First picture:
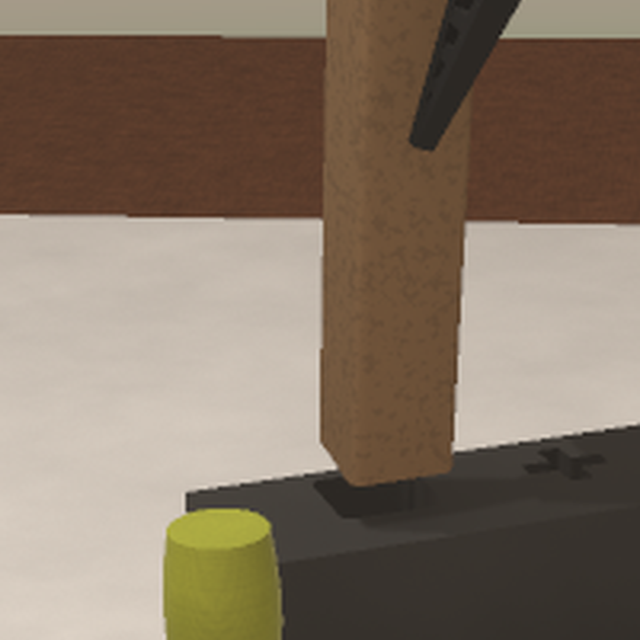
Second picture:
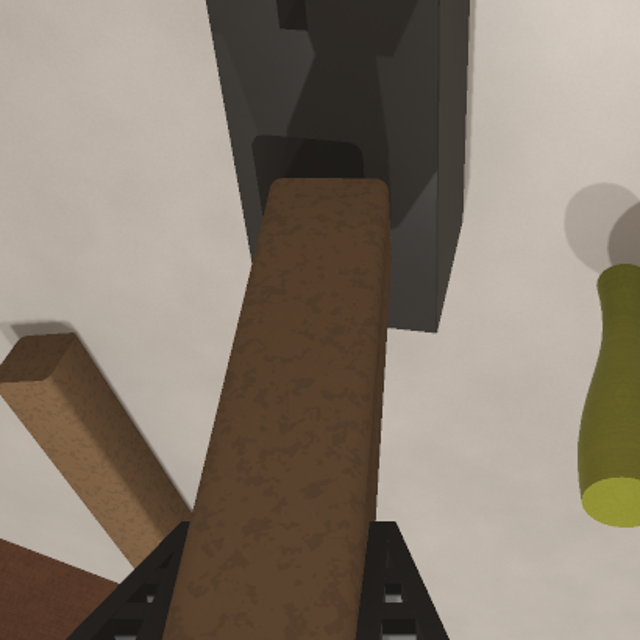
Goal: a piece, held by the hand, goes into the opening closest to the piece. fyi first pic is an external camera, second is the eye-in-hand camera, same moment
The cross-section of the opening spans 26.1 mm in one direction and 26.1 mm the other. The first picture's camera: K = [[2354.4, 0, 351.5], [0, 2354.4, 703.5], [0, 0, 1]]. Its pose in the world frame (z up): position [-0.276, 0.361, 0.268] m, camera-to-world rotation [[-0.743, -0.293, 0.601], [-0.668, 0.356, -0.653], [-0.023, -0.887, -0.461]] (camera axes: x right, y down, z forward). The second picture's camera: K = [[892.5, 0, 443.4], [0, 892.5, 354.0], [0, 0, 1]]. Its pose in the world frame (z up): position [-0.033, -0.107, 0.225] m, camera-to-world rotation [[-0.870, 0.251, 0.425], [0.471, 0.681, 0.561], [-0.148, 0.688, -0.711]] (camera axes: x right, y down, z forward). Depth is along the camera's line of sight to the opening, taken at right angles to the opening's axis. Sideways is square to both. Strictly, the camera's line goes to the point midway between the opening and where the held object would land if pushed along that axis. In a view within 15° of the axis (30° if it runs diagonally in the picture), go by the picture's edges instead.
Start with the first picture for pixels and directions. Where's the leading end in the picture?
[385, 452]
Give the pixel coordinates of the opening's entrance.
[377, 492]
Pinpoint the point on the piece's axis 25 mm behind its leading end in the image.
[388, 357]
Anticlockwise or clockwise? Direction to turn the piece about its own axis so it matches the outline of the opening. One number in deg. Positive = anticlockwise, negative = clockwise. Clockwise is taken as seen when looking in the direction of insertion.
0
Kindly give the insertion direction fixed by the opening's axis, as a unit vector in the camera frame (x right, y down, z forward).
[0.02, 0.89, 0.46]
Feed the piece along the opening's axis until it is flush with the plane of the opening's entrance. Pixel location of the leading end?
[386, 505]
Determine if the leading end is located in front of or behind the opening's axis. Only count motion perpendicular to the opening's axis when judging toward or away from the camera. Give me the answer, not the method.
In front
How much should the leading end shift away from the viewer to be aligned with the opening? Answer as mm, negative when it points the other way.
+8
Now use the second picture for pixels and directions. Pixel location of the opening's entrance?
[310, 187]
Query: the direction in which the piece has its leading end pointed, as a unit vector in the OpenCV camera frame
[0.00, -0.70, 0.71]
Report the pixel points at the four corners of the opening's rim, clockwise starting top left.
[249, 133], [362, 143], [367, 237], [264, 227]
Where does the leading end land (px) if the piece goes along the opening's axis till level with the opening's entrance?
[346, 193]
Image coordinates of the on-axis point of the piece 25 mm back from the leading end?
[322, 299]
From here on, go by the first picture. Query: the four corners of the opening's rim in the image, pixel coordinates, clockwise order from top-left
[308, 481], [409, 466], [447, 504], [343, 520]
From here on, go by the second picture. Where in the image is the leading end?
[333, 226]
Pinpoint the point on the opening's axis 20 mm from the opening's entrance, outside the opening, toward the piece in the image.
[287, 237]
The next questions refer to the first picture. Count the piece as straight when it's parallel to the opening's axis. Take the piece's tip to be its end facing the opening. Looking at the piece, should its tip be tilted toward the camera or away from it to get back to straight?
toward
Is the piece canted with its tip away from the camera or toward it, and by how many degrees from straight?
Tip away from the camera, 8°
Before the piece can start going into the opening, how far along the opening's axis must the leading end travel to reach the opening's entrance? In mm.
13 mm
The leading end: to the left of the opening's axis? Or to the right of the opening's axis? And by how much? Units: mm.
2 mm right
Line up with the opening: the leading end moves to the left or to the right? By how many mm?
2 mm left
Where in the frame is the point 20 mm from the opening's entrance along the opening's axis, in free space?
[375, 414]
